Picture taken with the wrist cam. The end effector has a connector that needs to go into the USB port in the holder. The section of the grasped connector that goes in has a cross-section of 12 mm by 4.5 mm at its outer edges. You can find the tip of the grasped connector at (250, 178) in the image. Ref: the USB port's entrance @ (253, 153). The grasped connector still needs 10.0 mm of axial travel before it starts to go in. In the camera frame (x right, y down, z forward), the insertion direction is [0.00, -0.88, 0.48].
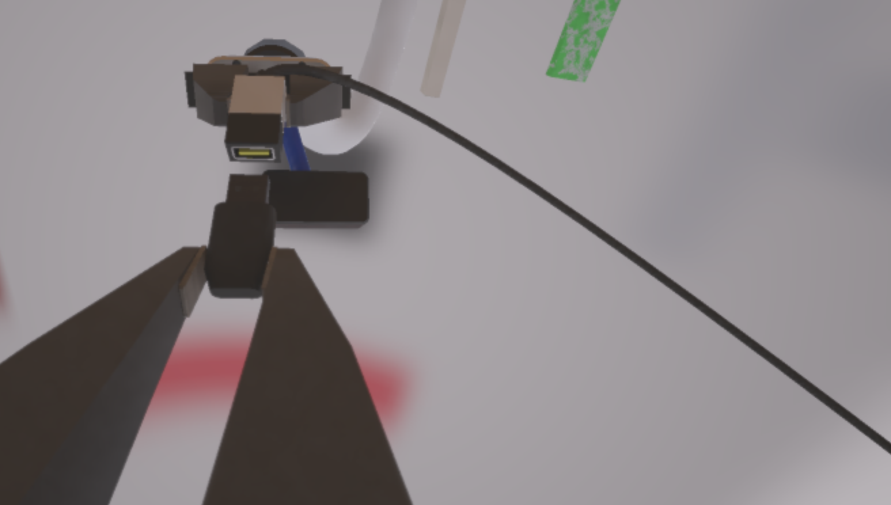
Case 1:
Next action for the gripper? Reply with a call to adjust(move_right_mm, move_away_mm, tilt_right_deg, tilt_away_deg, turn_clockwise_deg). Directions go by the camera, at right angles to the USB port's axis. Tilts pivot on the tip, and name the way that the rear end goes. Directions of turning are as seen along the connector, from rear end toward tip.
adjust(0.1, 0.0, 0, 0, 0)

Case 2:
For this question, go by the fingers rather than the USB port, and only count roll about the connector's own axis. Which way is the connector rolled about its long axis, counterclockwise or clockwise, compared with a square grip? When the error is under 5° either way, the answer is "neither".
neither

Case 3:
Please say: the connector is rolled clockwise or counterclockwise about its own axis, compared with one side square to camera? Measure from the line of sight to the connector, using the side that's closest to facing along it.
Counterclockwise

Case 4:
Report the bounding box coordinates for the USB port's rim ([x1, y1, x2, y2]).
[232, 147, 273, 158]

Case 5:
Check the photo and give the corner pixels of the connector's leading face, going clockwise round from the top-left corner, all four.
(229, 173), (268, 174), (270, 182), (232, 182)

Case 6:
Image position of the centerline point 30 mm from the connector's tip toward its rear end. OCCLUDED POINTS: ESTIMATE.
(239, 264)

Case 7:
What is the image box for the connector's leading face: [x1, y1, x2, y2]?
[229, 173, 270, 182]

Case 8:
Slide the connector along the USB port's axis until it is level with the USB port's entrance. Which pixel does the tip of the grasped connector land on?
(253, 153)

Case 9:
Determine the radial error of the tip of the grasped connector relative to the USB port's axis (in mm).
0 mm
